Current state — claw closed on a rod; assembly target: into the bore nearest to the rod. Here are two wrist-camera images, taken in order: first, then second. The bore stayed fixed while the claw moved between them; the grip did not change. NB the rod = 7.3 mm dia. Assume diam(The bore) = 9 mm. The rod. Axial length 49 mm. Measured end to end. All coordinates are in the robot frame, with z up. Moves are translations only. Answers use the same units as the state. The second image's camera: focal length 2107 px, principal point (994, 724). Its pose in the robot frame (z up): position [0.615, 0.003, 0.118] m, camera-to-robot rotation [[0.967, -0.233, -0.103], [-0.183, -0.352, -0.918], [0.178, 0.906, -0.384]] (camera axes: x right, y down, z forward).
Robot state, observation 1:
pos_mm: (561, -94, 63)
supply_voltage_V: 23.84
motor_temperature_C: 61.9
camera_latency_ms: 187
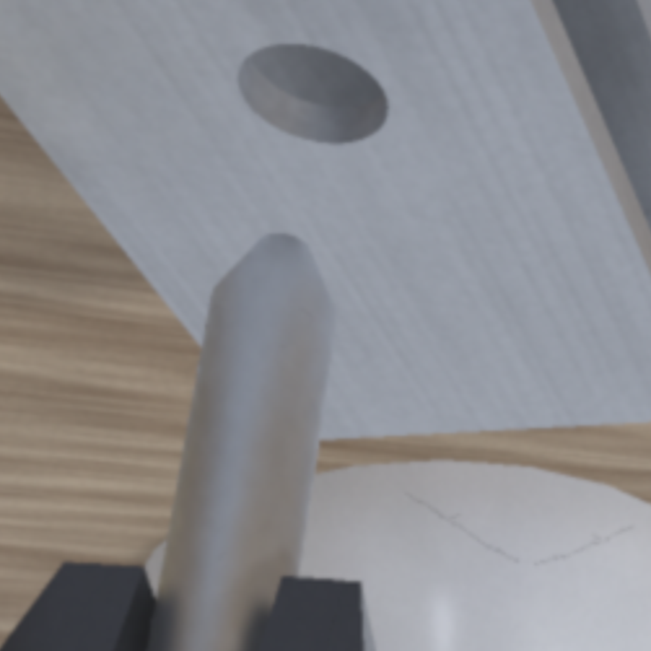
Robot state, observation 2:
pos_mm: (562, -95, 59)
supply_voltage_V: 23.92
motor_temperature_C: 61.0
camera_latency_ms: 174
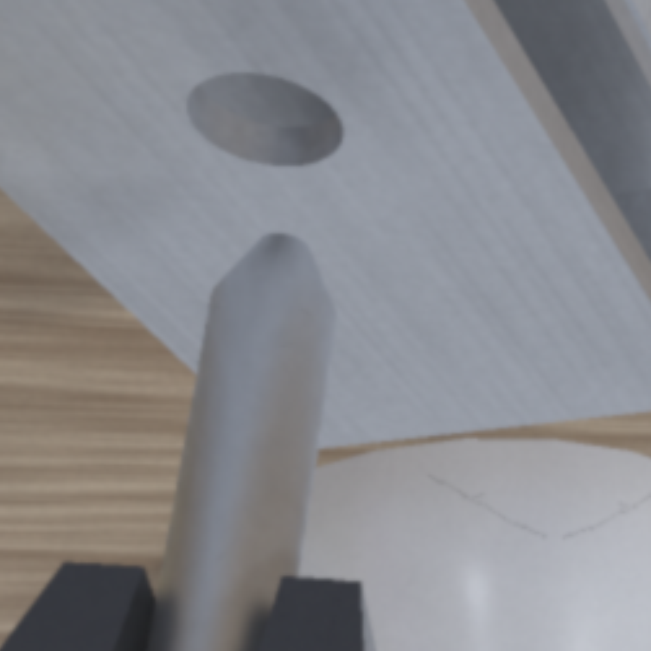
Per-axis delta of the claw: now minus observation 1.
(1, -1, -4)
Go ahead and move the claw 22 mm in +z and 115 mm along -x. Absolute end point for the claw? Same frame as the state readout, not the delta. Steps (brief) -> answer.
Now at (562, -95, 59)
Move by (-115, 0, 22)
x: 562 - 115 = 447
y: -95 + 0 = -95
z: 59 + 22 = 81
Answer: (447, -95, 81)
